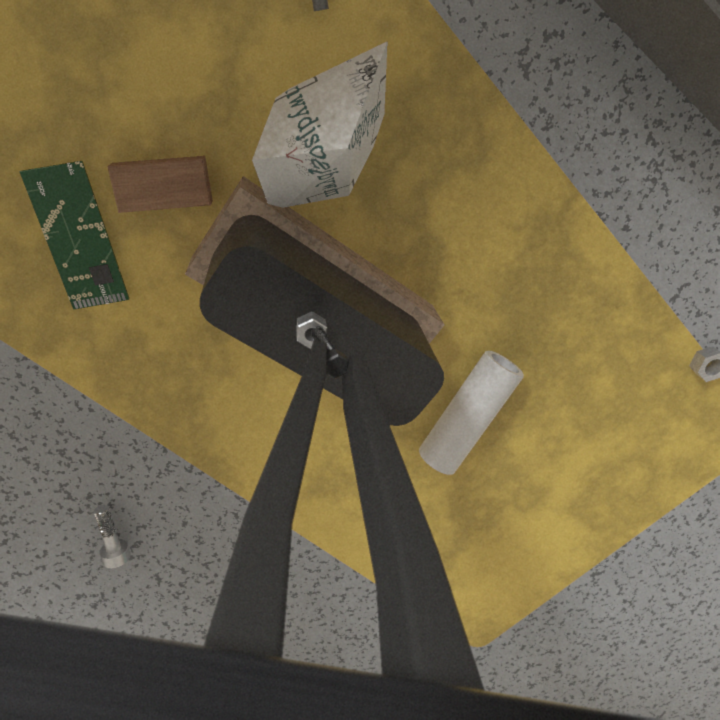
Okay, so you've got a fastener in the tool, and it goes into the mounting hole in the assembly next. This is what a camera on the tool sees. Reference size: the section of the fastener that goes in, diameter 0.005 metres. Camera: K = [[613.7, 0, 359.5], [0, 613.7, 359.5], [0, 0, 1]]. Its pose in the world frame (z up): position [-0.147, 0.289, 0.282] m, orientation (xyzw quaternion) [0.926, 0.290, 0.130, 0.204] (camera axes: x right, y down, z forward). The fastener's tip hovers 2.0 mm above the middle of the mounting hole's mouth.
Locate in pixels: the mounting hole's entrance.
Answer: (311, 334)
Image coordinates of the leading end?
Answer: (317, 332)
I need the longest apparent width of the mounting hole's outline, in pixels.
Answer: 15 px
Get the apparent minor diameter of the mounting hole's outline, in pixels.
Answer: 13 px
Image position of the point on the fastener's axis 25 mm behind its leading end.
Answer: (334, 362)
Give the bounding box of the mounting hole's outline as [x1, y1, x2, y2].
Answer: [304, 327, 319, 341]
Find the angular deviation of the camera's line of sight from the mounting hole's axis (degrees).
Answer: 25°
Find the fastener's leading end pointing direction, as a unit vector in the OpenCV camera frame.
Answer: [-0.27, -0.43, 0.86]
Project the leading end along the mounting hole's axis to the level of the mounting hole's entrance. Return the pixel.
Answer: (317, 329)
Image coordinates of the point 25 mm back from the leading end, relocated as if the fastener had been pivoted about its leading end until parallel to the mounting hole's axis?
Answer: (322, 363)
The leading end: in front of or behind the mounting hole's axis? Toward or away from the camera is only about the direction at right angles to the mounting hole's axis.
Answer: in front
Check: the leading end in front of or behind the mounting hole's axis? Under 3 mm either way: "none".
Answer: none
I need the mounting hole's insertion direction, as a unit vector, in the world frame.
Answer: [0.00, 0.00, -1.00]
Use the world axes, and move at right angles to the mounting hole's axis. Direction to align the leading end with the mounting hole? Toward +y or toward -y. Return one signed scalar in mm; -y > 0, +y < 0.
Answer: 3
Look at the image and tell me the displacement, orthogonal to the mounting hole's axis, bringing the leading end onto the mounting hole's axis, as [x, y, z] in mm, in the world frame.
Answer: [-0.6, -2.7, 0.0]
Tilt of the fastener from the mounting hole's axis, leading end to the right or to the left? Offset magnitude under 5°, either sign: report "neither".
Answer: left
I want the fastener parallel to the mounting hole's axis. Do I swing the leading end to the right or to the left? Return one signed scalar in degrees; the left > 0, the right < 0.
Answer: -9
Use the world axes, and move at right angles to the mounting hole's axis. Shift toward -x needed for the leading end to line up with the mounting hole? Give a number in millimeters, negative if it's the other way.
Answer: 1
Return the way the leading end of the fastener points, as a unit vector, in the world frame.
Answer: [-0.12, -0.10, -0.99]
